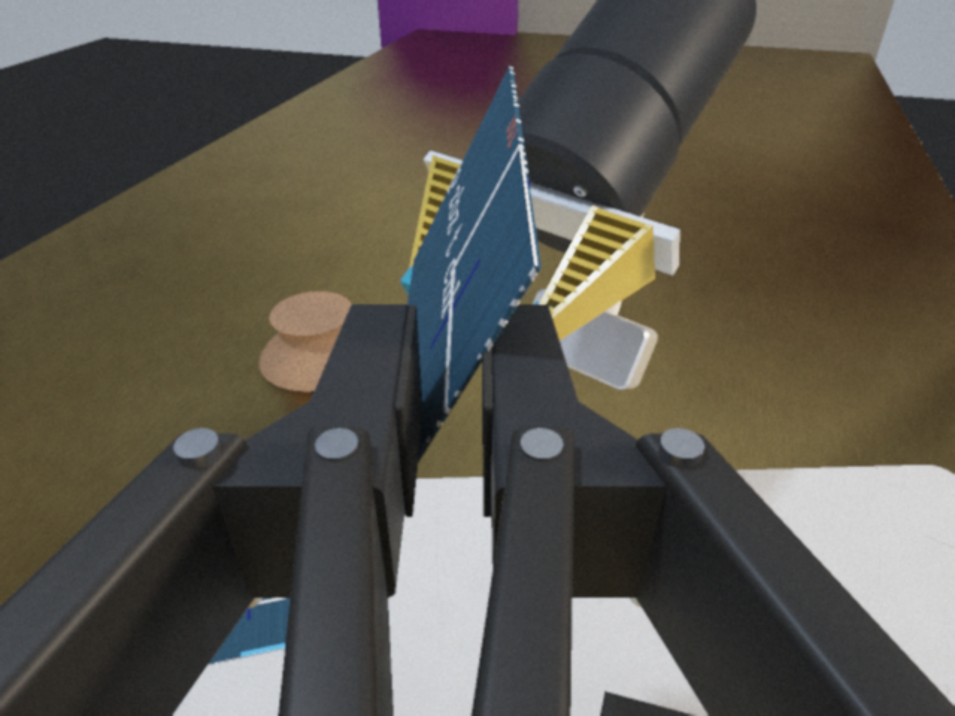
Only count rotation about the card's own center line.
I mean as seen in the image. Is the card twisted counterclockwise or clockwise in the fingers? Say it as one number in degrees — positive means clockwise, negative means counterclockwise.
26
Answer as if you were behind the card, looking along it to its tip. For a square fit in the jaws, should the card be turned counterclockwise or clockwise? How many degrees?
26 degrees counterclockwise
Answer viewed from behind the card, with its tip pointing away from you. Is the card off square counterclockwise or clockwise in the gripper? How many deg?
26 degrees clockwise
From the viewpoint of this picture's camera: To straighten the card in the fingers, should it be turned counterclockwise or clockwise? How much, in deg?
26 degrees counterclockwise
